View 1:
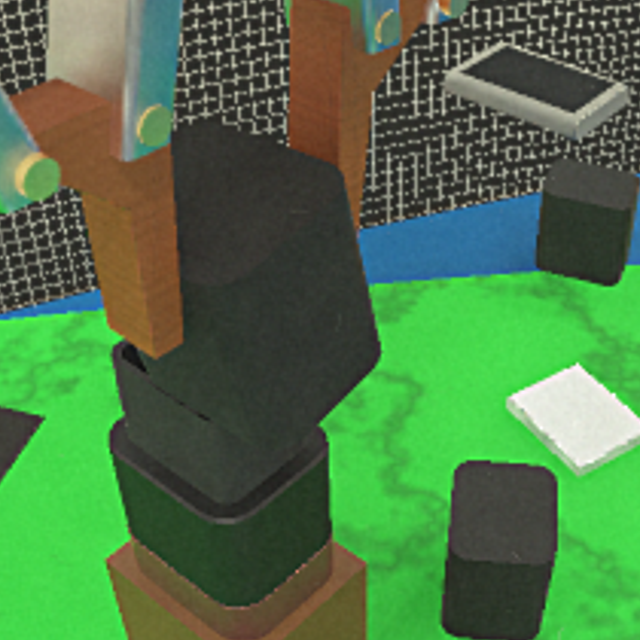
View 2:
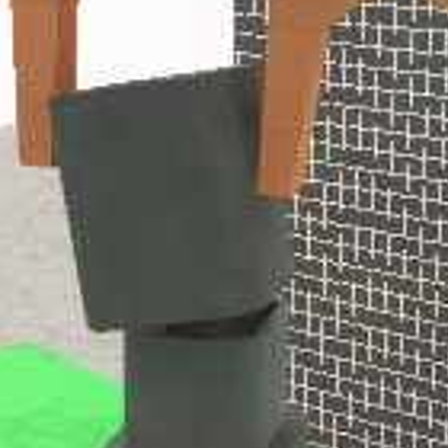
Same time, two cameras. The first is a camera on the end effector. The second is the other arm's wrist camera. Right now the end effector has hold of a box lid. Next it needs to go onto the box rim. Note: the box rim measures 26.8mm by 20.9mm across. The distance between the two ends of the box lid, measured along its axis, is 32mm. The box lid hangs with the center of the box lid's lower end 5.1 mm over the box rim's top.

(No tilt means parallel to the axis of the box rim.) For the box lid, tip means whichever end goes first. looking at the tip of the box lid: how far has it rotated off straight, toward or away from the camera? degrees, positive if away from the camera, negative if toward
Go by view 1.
+4.5°
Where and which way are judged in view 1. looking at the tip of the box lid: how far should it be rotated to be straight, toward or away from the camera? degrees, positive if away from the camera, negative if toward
-4.5°
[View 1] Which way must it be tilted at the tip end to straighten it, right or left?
left
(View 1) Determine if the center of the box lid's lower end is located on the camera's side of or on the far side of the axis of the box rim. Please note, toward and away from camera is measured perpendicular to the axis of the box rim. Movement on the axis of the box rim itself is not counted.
Camera's side
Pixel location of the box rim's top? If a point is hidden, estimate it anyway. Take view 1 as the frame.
(204, 354)
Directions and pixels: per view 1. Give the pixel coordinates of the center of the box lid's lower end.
(262, 360)
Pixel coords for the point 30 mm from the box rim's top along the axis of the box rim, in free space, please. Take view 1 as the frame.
(183, 196)
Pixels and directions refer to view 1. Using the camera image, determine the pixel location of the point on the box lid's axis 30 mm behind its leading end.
(211, 208)
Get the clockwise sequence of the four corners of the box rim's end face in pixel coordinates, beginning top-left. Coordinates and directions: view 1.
(102, 352), (195, 291), (310, 357), (215, 428)
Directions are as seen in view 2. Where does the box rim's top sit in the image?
(208, 315)
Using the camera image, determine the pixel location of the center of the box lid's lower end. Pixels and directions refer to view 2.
(195, 303)
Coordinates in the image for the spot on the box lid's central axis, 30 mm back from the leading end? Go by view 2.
(161, 95)
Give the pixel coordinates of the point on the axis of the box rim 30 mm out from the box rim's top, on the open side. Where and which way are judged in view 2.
(209, 119)
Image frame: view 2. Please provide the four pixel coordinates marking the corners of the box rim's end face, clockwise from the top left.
(117, 333), (165, 290), (291, 298), (257, 343)
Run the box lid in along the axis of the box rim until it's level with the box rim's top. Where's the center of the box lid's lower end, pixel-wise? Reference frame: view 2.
(195, 337)
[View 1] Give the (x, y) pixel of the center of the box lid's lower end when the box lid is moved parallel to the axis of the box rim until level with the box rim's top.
(264, 385)
